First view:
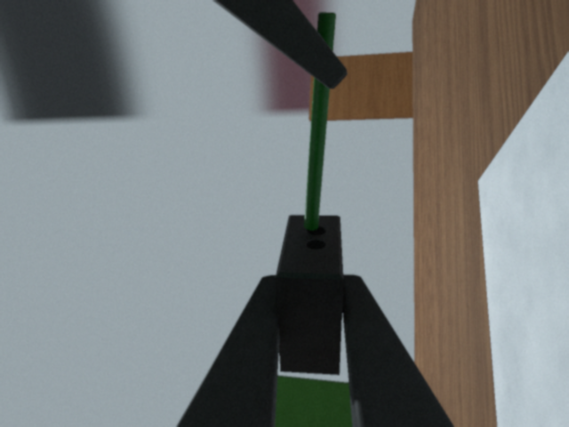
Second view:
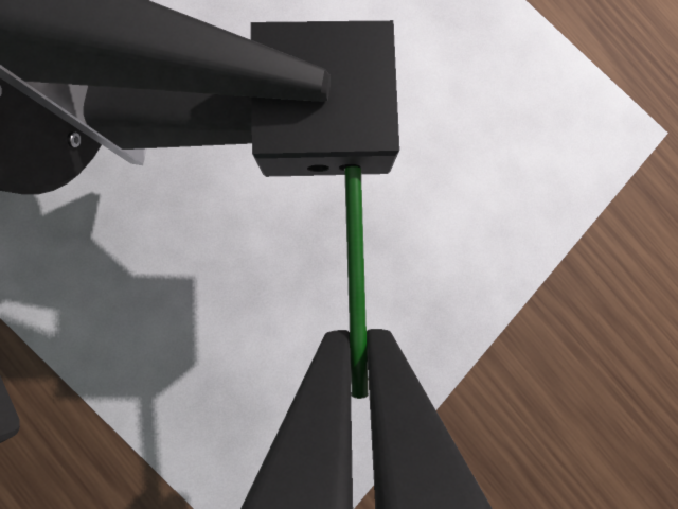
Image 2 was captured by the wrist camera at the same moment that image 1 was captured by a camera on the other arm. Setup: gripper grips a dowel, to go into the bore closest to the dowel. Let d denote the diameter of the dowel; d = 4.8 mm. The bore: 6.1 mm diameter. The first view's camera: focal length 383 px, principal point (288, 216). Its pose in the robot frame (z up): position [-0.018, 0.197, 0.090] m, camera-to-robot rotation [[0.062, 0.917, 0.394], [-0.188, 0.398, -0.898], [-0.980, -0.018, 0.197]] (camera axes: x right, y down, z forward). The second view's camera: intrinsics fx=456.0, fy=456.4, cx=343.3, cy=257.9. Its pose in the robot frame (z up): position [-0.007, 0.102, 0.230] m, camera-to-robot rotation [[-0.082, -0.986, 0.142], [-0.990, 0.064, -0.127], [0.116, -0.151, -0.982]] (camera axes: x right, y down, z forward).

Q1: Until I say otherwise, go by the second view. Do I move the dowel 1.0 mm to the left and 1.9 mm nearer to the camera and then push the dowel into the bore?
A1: Not yet. That move goes the wrong way. Tilt the dowel's rear end 4° nearer to the camera, pivoting on its tip. Shift the dowel 1.0 mm to the left and 1.9 mm further from the camera. Then slide it straight in.
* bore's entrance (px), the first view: (316, 230)
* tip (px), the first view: (311, 227)
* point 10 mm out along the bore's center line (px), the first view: (316, 203)
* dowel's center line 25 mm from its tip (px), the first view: (316, 155)
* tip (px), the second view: (352, 167)
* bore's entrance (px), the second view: (349, 167)
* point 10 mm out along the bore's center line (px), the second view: (350, 202)
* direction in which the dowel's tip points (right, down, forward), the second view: [-0.03, -1.00, 0.04]
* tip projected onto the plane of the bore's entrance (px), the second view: (352, 165)
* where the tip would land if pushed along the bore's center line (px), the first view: (311, 229)
